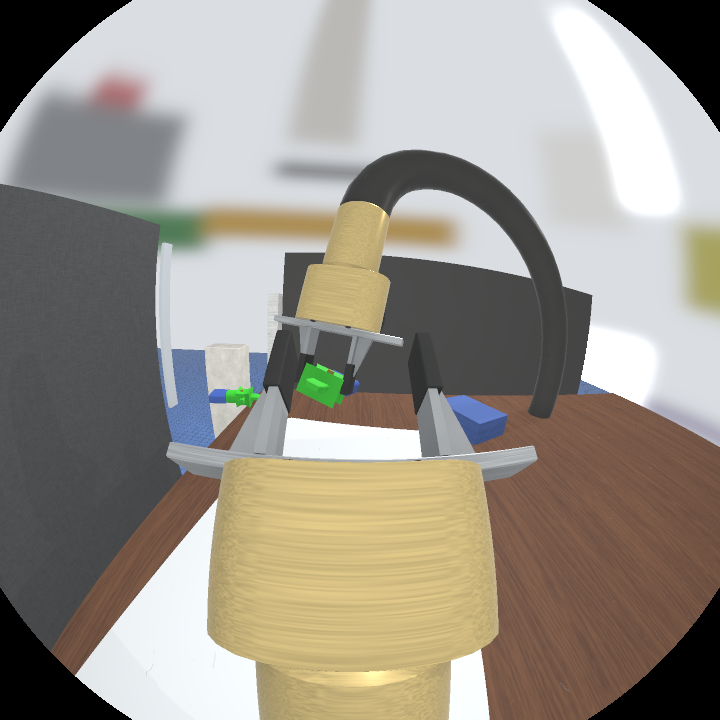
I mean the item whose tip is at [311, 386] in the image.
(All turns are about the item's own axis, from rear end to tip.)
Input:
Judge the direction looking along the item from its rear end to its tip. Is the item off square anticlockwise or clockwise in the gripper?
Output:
anticlockwise
